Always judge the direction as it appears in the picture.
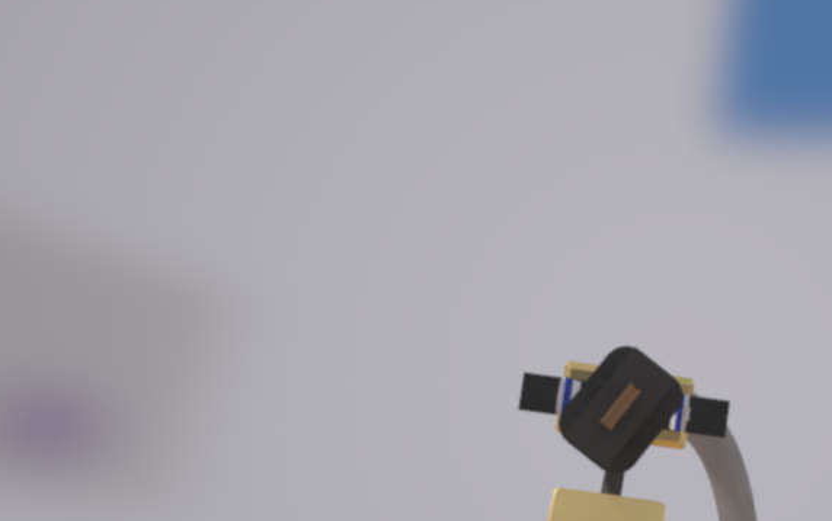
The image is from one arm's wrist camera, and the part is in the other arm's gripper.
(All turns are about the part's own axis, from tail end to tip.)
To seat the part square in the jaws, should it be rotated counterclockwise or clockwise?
Counterclockwise
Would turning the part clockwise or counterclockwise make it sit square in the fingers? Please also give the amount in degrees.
Counterclockwise, 30°
